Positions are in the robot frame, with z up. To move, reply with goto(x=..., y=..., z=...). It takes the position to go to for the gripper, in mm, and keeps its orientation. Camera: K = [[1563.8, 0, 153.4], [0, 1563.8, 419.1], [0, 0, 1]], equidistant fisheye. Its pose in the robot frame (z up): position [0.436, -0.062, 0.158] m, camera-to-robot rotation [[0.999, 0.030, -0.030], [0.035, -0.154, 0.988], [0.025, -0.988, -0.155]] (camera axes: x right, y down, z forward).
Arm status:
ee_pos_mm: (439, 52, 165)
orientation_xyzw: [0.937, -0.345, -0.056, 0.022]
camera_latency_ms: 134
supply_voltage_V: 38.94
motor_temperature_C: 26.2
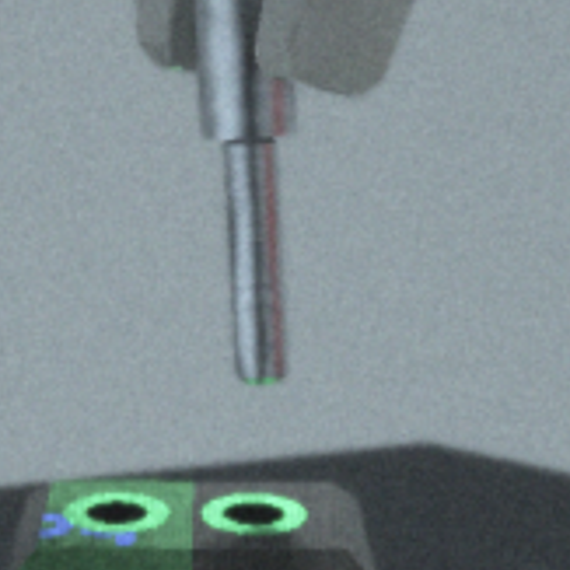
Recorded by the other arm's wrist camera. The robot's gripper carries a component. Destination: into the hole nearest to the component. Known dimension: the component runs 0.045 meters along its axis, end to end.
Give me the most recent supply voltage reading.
38.94 V
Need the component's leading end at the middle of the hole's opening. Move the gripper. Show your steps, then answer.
Now at (439, 52, 165)
Move by (0, 1, -10)
x: 439 + 0 = 439
y: 52 + 1 = 53
z: 165 - 10 = 155
Answer: goto(x=439, y=53, z=155)
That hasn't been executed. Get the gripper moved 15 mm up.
goto(x=439, y=52, z=180)
